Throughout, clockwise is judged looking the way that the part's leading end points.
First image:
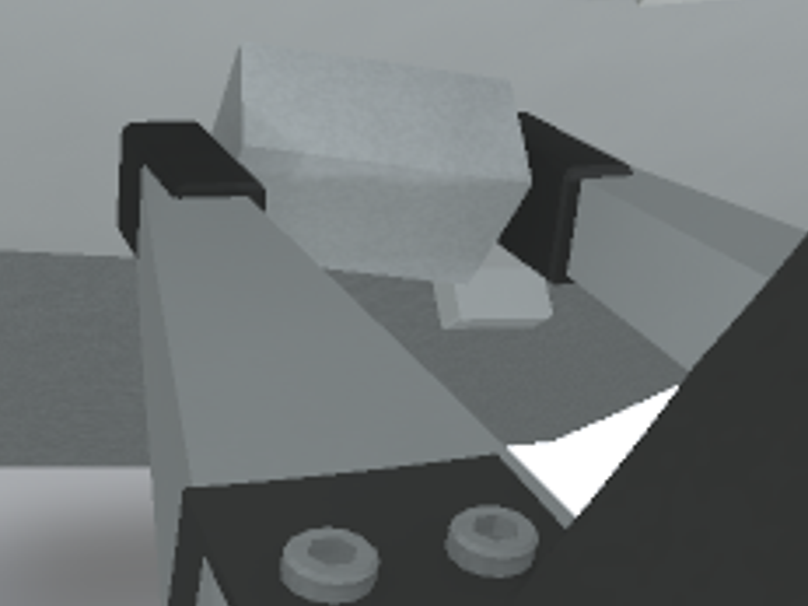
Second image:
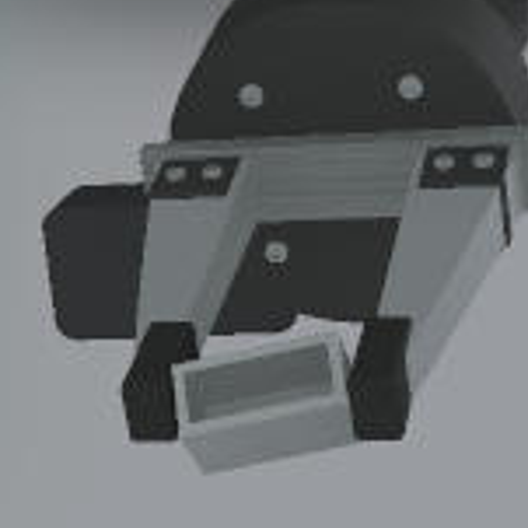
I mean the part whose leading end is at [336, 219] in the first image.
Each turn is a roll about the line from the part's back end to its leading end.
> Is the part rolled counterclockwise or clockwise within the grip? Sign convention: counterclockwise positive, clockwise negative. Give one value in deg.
-12
